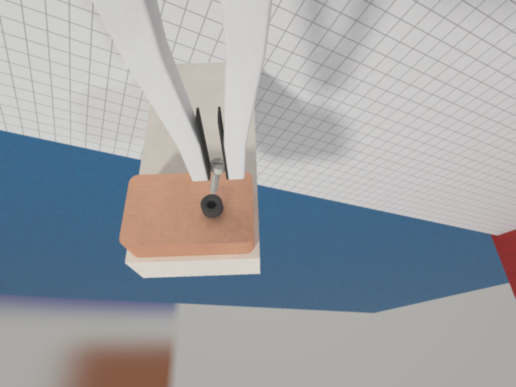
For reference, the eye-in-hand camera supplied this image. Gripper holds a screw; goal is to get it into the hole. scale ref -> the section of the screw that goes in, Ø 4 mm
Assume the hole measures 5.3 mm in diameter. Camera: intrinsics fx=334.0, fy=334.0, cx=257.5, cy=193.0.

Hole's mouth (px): (211, 203)
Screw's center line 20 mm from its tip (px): (217, 169)

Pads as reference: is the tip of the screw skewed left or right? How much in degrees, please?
Left, 13°
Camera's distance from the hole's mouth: 18.6 cm
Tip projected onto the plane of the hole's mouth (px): (214, 195)
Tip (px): (213, 190)
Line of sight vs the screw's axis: 32°

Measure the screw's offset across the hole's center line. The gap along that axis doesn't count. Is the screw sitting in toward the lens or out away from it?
out

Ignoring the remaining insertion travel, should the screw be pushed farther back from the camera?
No.
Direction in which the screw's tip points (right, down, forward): [-0.21, 0.51, 0.83]
